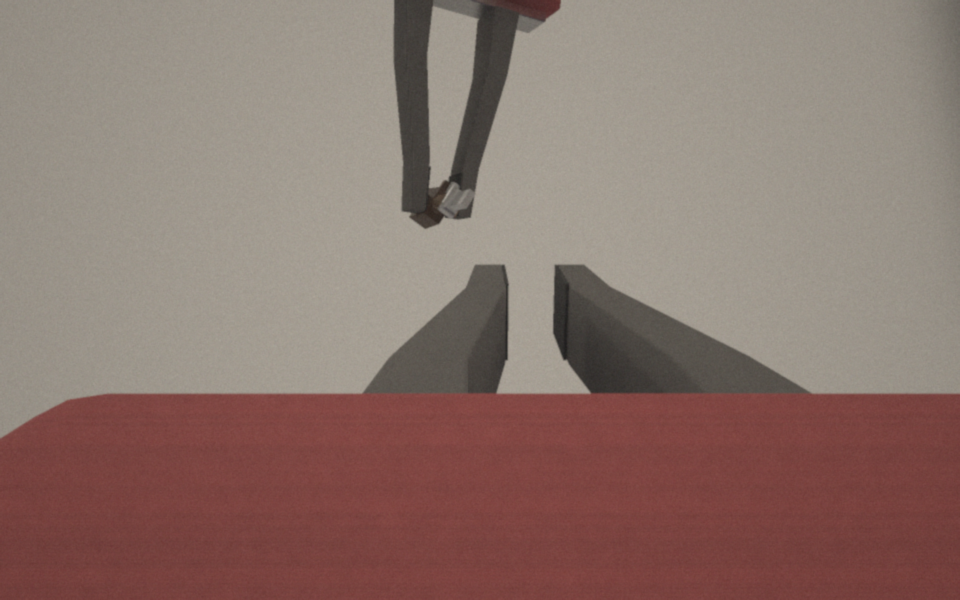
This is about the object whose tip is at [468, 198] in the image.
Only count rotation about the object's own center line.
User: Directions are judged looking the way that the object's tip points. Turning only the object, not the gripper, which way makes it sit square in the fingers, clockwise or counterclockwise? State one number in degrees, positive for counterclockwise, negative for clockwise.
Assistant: -28
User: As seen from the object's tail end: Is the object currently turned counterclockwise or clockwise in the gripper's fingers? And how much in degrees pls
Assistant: counterclockwise, 28°
